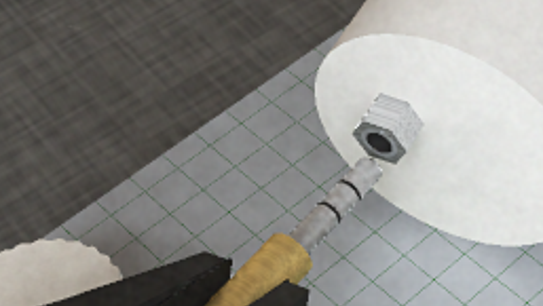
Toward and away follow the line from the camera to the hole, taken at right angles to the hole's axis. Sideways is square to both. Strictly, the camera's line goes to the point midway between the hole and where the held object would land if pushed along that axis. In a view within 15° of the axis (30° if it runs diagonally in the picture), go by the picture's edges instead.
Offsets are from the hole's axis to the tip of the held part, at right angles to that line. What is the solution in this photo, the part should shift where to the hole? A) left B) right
A
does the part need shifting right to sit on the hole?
no
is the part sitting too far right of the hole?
yes
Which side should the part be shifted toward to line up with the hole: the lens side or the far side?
the lens side
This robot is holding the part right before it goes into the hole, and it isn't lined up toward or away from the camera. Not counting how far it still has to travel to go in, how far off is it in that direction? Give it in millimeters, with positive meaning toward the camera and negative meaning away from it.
-2.8 mm
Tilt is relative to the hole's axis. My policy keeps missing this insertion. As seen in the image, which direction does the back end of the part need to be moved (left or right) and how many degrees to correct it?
Right, 9 degrees
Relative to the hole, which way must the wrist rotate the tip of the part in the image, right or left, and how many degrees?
Left, 9 degrees
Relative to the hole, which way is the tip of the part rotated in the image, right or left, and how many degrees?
Right, 9 degrees
